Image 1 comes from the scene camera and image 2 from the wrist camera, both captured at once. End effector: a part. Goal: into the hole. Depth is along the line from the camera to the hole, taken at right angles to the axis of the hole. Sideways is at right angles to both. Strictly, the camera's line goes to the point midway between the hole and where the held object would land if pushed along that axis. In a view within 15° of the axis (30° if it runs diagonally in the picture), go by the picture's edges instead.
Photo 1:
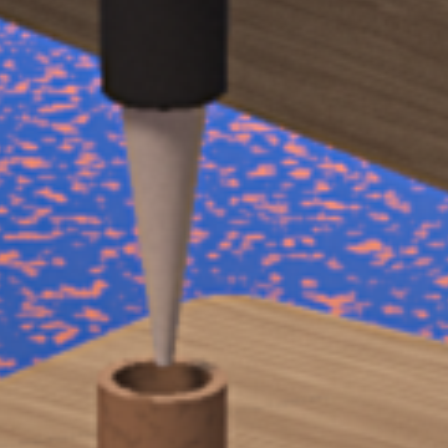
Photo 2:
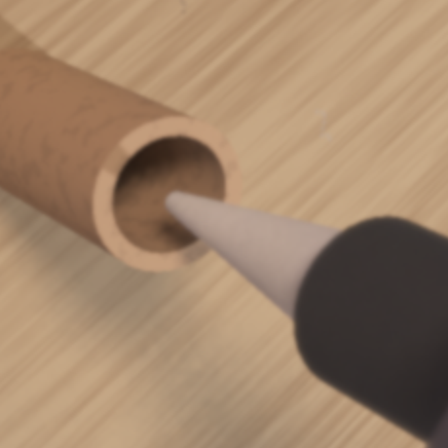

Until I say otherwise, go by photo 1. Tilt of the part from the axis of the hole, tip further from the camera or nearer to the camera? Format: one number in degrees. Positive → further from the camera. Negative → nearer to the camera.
0.0

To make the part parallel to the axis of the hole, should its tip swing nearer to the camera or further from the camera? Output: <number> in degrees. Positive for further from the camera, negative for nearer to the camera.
0.0

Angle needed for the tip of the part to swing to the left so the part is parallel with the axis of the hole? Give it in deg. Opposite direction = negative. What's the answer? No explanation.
0.1
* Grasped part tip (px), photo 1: (164, 362)
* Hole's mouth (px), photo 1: (161, 377)
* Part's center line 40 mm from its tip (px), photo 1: (163, 73)
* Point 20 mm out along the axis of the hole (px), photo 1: (161, 235)
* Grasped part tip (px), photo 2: (175, 202)
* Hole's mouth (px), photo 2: (170, 194)
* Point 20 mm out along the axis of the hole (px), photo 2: (264, 242)
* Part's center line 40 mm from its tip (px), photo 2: (386, 310)
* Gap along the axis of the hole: 2.3 mm
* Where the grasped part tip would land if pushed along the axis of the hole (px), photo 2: (165, 197)
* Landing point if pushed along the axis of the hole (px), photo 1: (164, 378)
